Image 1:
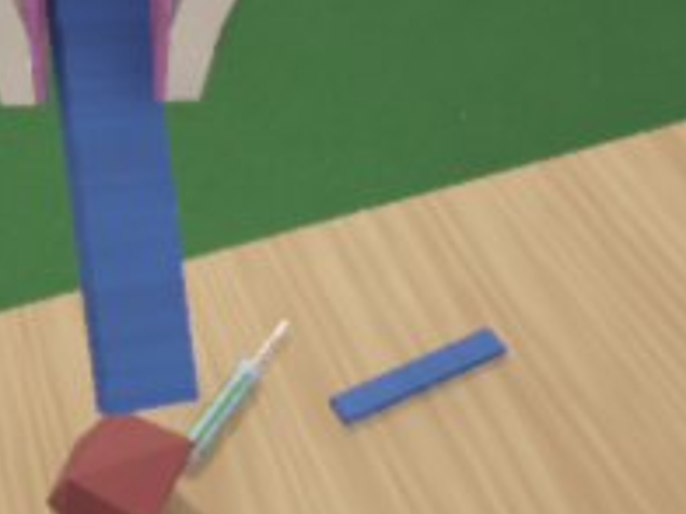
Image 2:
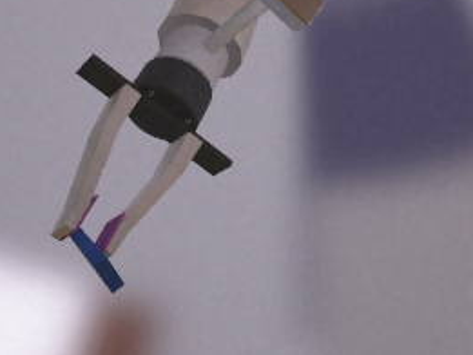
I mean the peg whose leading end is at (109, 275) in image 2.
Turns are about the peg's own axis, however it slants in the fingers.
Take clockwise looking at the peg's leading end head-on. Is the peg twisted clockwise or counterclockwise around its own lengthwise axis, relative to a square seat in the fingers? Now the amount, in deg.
Clockwise, 21 degrees
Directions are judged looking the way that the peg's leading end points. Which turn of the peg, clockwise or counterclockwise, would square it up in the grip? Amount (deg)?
Clockwise, 21 degrees
